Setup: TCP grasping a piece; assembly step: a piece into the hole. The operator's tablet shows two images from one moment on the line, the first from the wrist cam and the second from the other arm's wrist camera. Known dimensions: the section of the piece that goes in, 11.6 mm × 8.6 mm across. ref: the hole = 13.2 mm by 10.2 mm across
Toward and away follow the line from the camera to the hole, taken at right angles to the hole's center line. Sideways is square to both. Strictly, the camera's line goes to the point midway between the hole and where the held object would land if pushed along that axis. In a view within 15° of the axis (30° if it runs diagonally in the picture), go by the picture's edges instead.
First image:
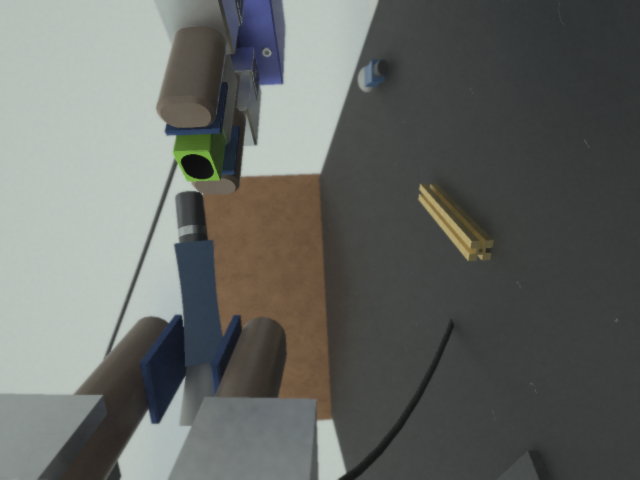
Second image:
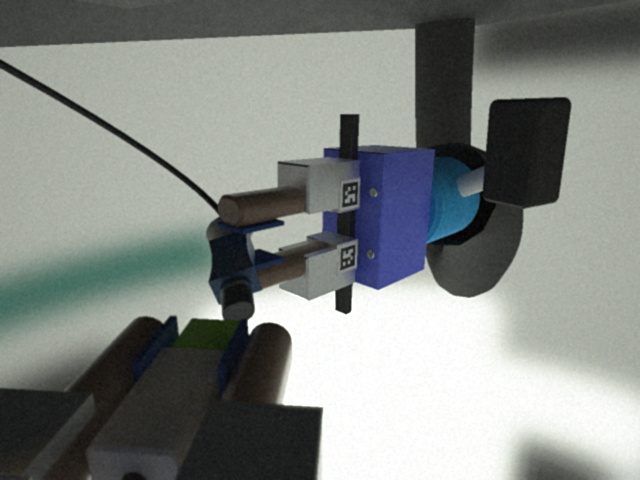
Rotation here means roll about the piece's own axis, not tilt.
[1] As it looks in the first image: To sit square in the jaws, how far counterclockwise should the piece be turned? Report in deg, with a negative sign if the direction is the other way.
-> 18
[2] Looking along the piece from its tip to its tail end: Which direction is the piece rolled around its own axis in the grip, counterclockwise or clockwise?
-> Counterclockwise
